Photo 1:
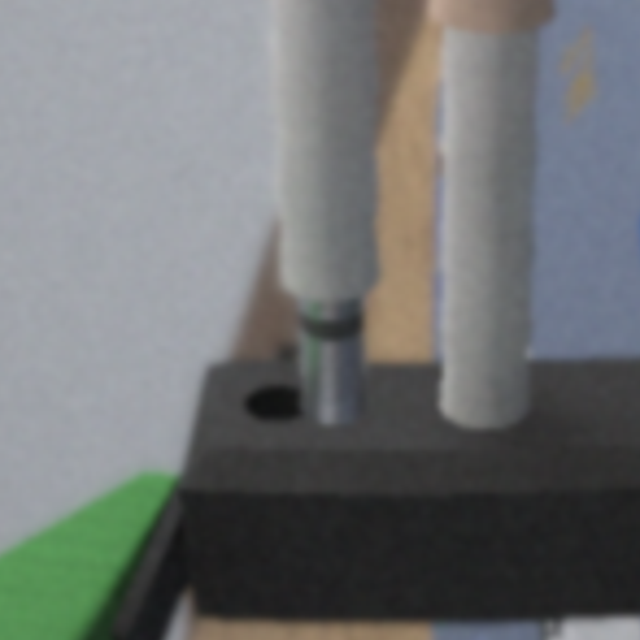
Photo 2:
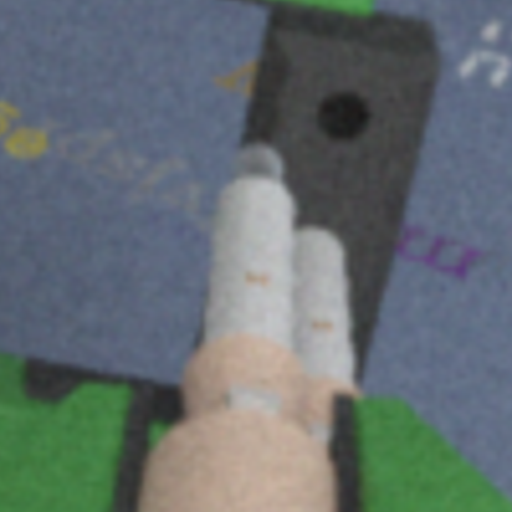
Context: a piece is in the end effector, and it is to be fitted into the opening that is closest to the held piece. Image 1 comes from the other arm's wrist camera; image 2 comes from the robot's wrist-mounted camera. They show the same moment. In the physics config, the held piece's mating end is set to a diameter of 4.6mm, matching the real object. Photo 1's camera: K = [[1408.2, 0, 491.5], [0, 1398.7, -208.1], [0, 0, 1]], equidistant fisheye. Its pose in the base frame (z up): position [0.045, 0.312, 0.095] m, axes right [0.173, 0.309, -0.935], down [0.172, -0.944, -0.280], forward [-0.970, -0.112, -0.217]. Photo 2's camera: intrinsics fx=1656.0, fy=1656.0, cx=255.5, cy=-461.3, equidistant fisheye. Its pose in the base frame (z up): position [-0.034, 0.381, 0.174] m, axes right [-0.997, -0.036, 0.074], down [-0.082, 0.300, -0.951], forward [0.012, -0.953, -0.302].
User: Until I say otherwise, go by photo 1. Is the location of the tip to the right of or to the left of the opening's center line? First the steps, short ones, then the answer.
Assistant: Tip at [335, 406], opening at [278, 403]
Gap along the axis ≈ 4.9 mm
Pushed straight in, it lands at [338, 461]
Its miss has a component of 56.8 px to the right
Scale that way ≈ 13.56 px/mm
Offset = 56.8 / 13.56 = 4.2 mm
Final answer: right
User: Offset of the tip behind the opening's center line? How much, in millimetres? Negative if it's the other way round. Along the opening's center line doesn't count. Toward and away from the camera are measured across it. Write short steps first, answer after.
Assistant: Photo 1: tip at [335, 406], opening at [278, 403]
Photo 2: tip at [257, 166], opening at [343, 116]
Let g be the gap along the axis, d the offset away from photo 1's camera, and s the offset to the right in photo 1
s ≈ 4.2 mm
In photo 1 it looks -0.4 mm out along the axis: 0.82 g + 0.57 d - 0.01 s = -0.4
In photo 2 it looks -8.5 mm across the axis (right is positive): 0.97 d - 0.22 s = -8.5
Solving: g = 5.0 mm, d = -7.8 mm
Final answer: -7.8
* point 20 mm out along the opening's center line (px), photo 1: [265, 173]
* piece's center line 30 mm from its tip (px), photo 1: [323, 10]
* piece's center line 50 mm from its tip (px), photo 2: [242, 435]
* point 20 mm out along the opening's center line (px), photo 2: [352, 195]
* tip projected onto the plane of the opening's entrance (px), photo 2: [257, 147]
